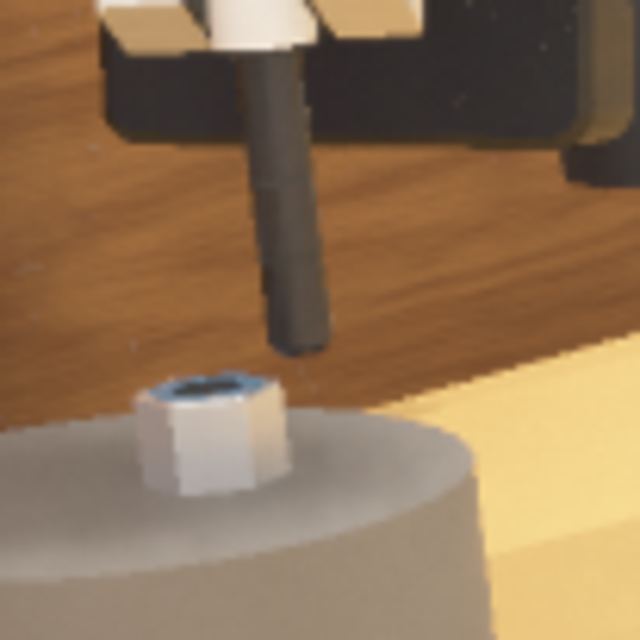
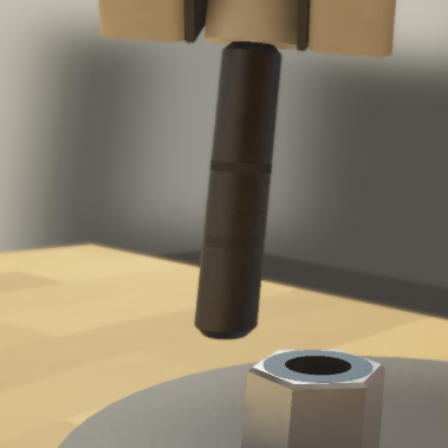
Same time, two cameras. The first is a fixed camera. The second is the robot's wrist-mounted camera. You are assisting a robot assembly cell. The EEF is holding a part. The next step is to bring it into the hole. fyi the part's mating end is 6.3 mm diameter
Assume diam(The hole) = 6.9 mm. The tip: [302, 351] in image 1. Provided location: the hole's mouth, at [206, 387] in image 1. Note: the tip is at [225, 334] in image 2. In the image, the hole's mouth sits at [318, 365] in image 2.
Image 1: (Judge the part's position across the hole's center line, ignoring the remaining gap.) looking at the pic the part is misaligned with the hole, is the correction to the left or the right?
to the left
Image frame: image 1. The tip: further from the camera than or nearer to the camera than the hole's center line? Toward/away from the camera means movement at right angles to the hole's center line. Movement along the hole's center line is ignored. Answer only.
nearer
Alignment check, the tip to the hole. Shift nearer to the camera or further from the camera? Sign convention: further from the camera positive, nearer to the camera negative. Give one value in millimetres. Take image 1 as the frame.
1.6
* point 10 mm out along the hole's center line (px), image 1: [194, 285]
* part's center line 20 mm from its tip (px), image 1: [277, 145]
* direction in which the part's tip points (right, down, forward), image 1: [0.12, 0.99, 0.01]
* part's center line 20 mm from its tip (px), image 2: [244, 137]
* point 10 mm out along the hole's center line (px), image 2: [326, 266]
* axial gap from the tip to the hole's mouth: 2.8 mm
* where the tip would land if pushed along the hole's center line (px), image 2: [222, 363]
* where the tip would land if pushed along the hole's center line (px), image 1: [305, 380]
